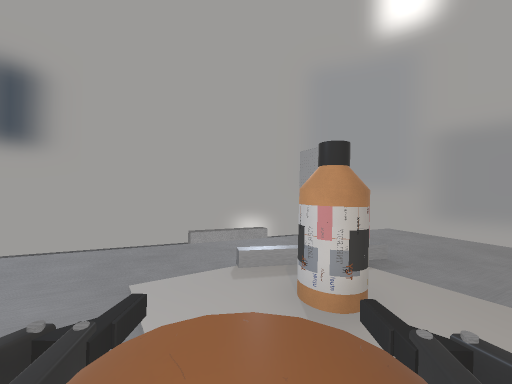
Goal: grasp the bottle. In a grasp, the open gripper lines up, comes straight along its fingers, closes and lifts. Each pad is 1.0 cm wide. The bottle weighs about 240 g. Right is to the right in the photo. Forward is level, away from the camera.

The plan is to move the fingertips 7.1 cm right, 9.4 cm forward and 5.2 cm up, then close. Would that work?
Yes.

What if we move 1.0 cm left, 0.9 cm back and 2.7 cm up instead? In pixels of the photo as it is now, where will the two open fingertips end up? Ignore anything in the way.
(115, 250) and (347, 256)

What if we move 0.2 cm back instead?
(144, 306) and (362, 312)
